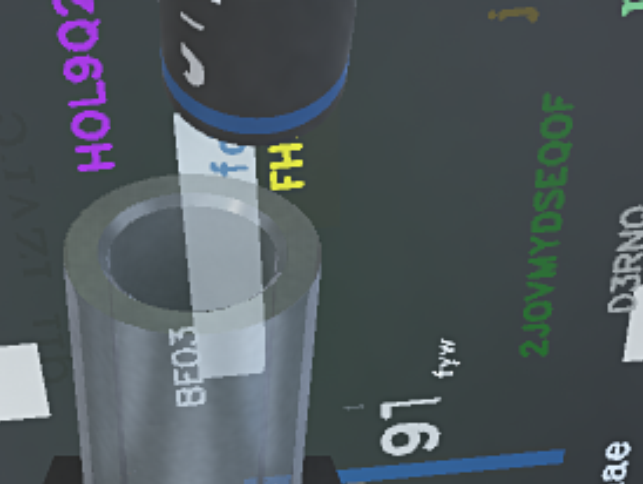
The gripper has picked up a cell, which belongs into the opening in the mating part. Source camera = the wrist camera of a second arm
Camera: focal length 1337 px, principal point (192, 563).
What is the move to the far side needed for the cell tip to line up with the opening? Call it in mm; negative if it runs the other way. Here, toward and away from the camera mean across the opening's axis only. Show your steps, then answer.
Tip at (253, 76), opening at (192, 249)
Gap along the axis ≈ 11.8 mm
Pushed straight in, it lands at (247, 244)
Its miss has a component of 5.6 px to the far side
Scale that way ≈ 9.7 px/mm
Offset = 5.6 / 9.7 = 0.6 mm
=> -0.6
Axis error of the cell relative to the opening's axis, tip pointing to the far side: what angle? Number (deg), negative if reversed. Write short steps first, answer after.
If it were straight, the cell would be seen about 60° from end-on
It's seen about 41° from end-on
Its tail end leans 60 - 41 = 19° to the near side, so its tip points to the far side
=> 19
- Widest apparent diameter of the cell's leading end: 176 px
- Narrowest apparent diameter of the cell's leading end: 140 px
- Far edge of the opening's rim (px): (194, 198)
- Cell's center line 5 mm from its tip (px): (256, 10)
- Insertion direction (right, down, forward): [0.00, 0.64, 0.77]
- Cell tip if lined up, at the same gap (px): (192, 80)
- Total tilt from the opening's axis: 18 degrees
